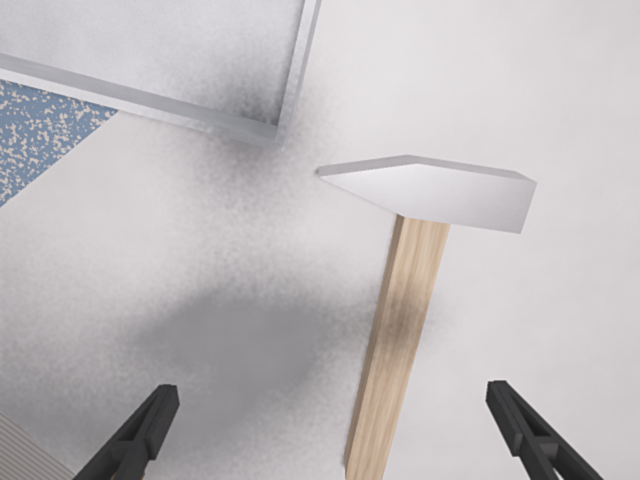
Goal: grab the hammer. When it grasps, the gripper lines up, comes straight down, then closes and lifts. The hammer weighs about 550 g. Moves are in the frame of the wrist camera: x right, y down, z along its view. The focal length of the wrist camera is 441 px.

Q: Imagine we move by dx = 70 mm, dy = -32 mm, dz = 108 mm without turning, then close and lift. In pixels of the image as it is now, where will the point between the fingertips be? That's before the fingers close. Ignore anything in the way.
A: (459, 261)

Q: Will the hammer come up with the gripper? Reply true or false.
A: false
